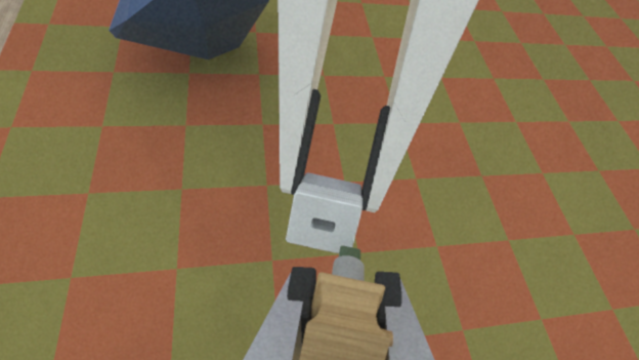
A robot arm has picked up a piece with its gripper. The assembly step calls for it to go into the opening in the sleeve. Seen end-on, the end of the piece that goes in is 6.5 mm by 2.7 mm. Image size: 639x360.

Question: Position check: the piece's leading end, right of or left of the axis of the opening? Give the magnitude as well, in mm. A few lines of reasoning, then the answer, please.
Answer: Tip at (350, 250), opening at (323, 225)
Gap along the axis ≈ 0.9 mm
Pushed straight in, it lands at (350, 249)
Its miss has a component of 30.2 px right
Scale that way ≈ 3.2 px/mm
Offset = 30.2 / 3.2 = 9.4 mm
So: 9.4 mm right

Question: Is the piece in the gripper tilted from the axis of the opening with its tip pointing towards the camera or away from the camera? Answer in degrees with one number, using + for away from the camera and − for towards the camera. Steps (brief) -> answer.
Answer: If it were straight, the piece would be seen about 26° from end-on
It's seen about 26° from end-on
Its back end leans 26 - 26 = 0°
So: 0

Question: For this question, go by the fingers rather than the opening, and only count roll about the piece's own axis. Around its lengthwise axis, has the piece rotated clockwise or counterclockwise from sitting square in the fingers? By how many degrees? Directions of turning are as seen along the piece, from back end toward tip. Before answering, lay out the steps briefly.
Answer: Across its tip, its midline runs from (339, 248) to (360, 252)
Square in the fingers, that would run from (339, 250) to (360, 251)
So it's rolled about 9° clockwise
So: 9° clockwise

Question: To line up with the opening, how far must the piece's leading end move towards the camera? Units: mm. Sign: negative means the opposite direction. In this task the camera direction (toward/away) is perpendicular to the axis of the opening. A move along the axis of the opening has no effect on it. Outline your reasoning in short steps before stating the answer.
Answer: Tip at (350, 250), opening at (323, 225)
Gap along the axis ≈ 0.9 mm
Pushed straight in, it lands at (350, 249)
Its miss has a component of 20.4 px away from the camera
Scale that way ≈ 2.94 px/mm
Offset = 20.4 / 2.94 = 6.9 mm
So: 6.9

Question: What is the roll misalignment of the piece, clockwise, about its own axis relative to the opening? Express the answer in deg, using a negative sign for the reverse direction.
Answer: -1

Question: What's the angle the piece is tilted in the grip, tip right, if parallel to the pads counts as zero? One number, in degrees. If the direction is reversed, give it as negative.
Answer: 1

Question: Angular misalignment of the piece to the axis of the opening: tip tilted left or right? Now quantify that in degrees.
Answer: 1° right

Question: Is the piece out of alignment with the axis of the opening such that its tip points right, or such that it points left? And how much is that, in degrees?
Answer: 1° right

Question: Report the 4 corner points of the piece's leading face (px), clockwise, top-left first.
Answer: (340, 244), (361, 249), (359, 256), (339, 252)

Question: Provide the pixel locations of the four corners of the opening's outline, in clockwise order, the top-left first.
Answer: (312, 217), (336, 222), (333, 232), (310, 227)

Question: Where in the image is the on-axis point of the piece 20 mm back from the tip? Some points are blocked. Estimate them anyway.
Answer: (347, 284)

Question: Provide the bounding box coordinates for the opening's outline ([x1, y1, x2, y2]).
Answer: [310, 217, 336, 232]

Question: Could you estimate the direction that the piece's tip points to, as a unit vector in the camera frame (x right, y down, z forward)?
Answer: [0.07, -0.30, 0.95]

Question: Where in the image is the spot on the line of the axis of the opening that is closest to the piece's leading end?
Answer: (322, 226)

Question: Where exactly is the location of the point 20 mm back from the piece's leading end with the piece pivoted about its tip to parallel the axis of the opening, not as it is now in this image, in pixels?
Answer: (348, 284)
